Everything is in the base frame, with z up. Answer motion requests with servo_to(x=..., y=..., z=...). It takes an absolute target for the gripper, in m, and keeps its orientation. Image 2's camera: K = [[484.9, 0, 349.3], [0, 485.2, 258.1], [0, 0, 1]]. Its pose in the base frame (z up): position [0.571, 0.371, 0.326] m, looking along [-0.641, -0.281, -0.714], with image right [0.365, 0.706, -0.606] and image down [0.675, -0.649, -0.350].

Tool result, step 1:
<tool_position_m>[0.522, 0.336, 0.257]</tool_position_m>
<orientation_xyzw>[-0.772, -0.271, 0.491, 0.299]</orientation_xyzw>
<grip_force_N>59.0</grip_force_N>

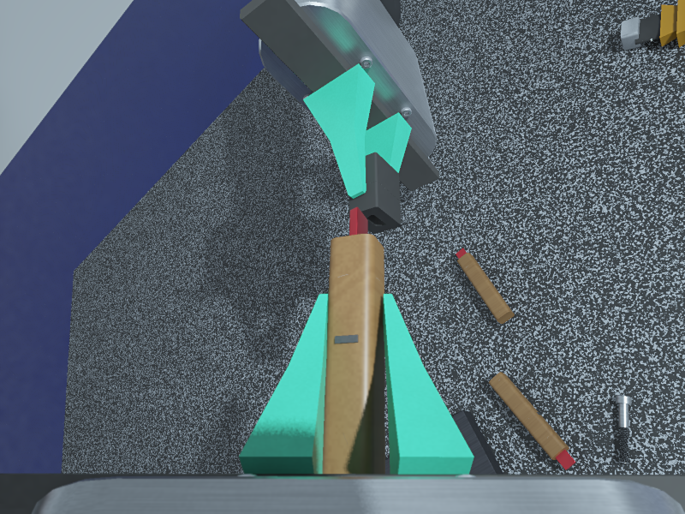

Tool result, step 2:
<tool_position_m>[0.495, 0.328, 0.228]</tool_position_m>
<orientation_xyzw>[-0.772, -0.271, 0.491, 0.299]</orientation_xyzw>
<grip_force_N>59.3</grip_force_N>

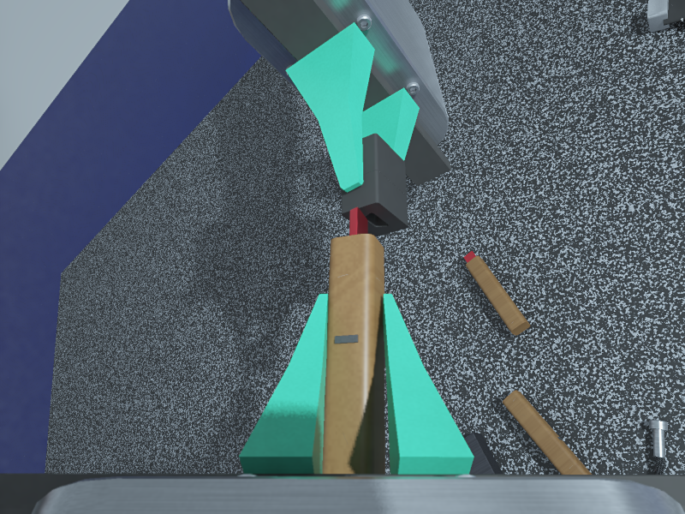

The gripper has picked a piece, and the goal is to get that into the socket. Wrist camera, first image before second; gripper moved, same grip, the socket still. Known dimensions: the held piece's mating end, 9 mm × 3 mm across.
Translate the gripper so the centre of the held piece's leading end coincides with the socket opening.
servo_to(x=0.494, y=0.329, z=0.219)
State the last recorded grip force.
59.3 N
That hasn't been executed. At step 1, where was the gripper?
[0.522, 0.336, 0.257]
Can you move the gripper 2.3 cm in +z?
servo_to(x=0.495, y=0.328, z=0.251)
